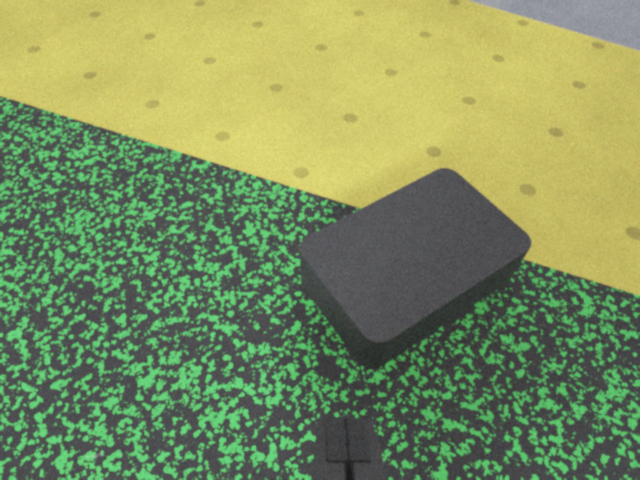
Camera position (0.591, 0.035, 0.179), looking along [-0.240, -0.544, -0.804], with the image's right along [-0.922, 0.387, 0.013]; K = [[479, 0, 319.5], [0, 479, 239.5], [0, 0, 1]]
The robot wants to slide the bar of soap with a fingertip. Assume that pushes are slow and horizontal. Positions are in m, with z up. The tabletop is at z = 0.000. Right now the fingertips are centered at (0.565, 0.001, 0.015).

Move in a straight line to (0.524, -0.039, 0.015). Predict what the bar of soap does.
It slides along with almost no turn.

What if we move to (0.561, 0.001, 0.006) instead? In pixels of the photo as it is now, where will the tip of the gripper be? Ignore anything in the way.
(353, 438)
